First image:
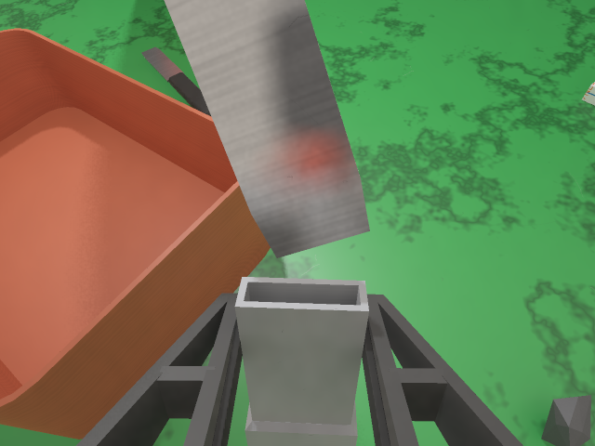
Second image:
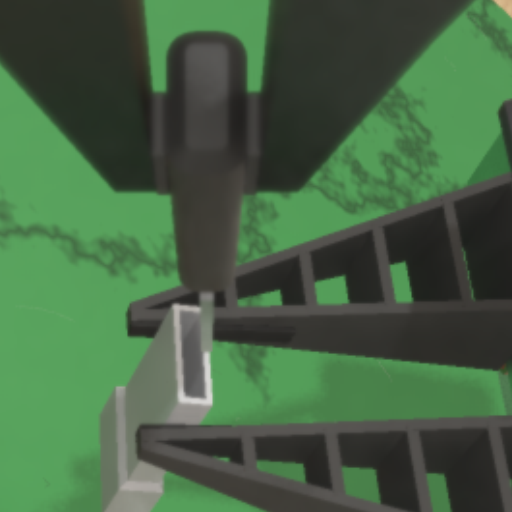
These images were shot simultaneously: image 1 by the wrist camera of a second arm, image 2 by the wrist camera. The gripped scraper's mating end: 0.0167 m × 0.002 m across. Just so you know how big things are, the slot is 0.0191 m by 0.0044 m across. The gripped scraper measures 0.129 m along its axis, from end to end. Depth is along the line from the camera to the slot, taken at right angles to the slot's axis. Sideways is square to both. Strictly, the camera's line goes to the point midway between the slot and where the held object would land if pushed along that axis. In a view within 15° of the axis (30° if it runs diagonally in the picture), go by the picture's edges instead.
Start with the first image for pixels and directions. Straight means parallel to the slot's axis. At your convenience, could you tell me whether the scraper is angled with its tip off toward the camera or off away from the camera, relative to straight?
Toward

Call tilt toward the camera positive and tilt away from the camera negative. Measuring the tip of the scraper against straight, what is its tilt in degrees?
+19°

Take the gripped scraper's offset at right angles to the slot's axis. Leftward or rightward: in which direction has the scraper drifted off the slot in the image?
Rightward

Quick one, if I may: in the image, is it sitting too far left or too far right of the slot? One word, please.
right

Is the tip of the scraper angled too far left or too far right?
Too far right
